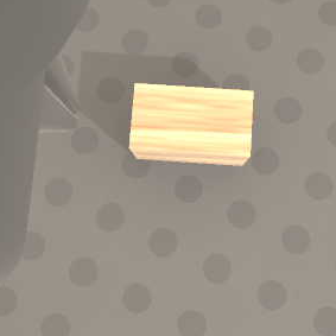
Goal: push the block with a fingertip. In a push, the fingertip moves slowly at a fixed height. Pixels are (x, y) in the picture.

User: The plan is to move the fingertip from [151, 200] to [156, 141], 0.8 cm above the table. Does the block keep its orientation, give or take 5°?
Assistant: No
